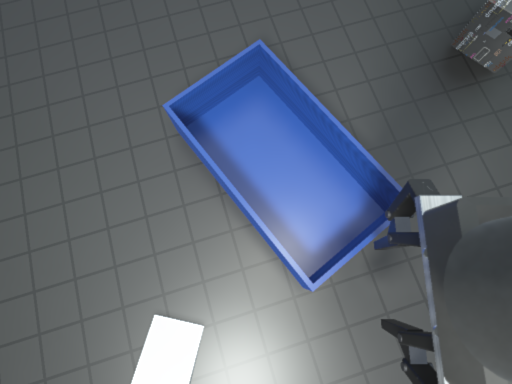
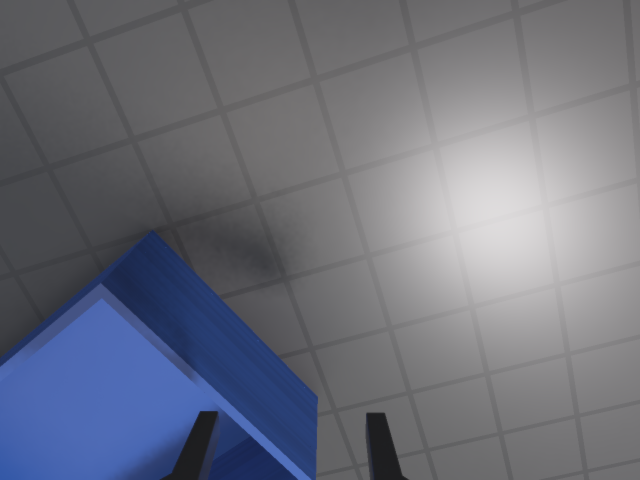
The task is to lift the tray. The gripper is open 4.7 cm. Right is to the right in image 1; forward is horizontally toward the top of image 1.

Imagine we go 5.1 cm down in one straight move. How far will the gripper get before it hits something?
About 2.1 cm
